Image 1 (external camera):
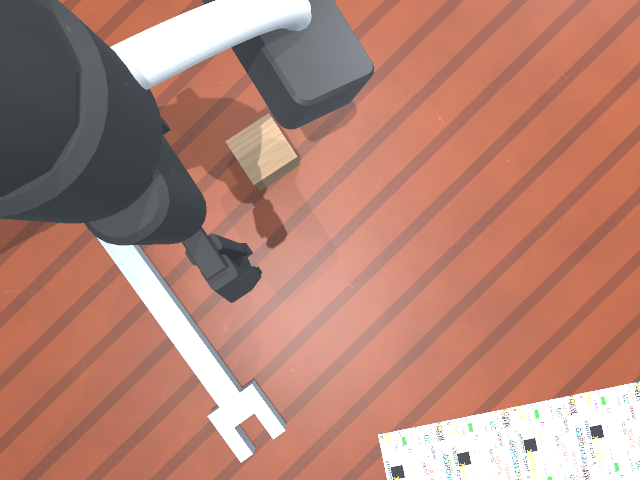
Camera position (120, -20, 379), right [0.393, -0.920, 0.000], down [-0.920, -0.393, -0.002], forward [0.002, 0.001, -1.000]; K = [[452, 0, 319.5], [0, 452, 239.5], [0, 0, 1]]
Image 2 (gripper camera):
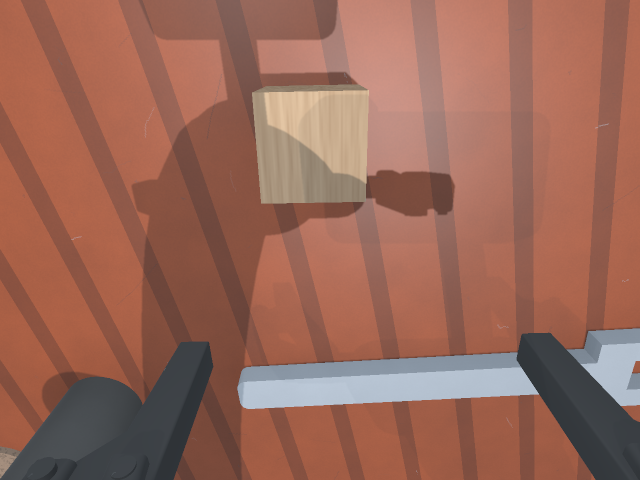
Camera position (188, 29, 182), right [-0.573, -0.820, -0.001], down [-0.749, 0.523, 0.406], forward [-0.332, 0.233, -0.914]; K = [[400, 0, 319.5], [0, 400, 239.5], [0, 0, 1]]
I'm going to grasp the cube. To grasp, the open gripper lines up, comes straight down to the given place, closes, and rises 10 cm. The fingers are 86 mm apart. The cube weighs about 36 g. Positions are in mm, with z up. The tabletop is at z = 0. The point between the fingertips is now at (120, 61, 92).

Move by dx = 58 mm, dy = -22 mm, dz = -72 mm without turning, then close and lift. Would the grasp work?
Yes.

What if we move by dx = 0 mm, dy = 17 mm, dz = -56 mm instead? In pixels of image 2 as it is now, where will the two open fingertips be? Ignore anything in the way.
(213, 284) and (418, 278)

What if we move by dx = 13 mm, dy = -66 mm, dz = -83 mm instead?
(357, 133) and (562, 126)
